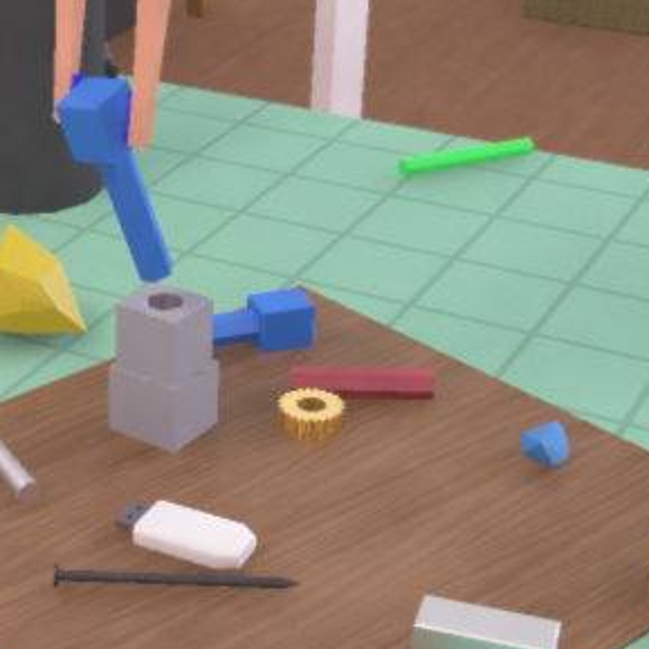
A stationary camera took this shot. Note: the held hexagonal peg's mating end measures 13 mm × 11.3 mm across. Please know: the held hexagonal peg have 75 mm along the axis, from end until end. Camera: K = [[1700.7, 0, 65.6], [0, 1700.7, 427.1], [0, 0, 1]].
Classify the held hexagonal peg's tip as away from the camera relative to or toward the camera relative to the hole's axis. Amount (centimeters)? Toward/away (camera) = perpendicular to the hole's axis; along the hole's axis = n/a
toward, 0.40 cm

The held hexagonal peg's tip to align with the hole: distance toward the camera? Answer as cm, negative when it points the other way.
-0.40

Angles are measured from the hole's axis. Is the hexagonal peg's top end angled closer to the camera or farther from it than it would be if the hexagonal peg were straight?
It's angled closer to the camera.

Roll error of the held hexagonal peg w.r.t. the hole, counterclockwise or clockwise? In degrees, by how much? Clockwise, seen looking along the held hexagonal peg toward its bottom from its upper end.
Unclear from this view: somewhere between 6 degrees clockwise and 23 degrees counterclockwise. I'd look again from closer, or from another side.

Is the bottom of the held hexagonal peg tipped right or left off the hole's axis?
right

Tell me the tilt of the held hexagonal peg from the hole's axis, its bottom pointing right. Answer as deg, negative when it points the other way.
18

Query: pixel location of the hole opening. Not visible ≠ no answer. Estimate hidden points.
(164, 300)

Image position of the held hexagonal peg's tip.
(156, 272)

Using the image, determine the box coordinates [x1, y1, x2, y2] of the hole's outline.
[145, 292, 183, 309]

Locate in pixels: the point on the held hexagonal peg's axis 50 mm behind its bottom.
(113, 153)

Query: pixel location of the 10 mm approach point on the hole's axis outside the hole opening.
(164, 275)

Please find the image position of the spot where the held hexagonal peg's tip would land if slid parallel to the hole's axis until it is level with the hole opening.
(156, 305)

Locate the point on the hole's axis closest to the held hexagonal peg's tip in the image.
(164, 267)
